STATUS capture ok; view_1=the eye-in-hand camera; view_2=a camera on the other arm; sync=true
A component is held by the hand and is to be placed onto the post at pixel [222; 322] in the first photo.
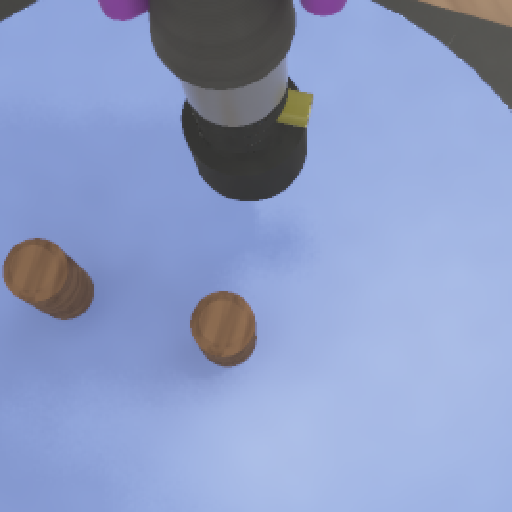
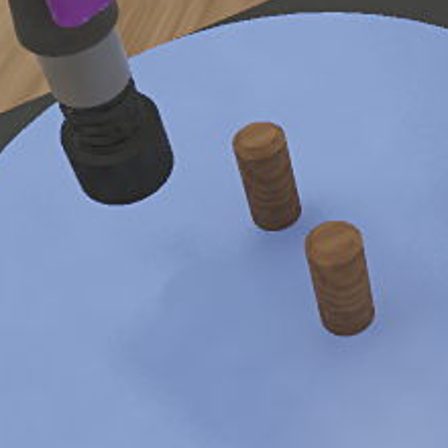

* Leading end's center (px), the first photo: (250, 147)
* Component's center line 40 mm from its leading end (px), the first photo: (226, 40)
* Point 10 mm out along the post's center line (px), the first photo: (219, 314)
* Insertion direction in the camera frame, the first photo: [-0.03, 0.17, 0.98]
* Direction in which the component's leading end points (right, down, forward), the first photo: [0.04, 0.21, 0.98]
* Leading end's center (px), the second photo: (126, 167)
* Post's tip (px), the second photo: (257, 134)
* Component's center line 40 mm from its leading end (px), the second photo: (74, 37)
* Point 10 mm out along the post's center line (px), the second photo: (249, 103)
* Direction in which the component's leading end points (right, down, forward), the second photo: [0.08, 0.62, 0.78]
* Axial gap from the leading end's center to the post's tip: 1.07 cm
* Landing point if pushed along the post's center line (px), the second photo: (138, 200)
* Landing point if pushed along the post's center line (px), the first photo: (251, 165)
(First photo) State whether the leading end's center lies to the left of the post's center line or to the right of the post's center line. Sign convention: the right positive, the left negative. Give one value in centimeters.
0.53
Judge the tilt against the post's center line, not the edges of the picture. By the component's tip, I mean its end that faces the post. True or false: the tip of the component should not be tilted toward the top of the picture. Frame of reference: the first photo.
False
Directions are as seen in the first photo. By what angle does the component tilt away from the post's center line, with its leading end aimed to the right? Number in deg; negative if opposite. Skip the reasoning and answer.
4
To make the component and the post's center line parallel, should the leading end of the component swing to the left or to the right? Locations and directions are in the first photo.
Left
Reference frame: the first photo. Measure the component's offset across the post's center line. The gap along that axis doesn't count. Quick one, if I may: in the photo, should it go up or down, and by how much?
Down, 31.7 mm
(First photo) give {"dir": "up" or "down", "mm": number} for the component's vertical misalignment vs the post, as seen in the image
{"dir": "up", "mm": 31.7}
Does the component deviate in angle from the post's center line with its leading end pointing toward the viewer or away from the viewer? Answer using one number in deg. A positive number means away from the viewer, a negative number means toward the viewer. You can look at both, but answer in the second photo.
5
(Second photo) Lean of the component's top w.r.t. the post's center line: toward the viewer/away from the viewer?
Toward
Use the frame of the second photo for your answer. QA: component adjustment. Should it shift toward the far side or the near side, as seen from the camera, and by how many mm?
Far side, 9.7 mm
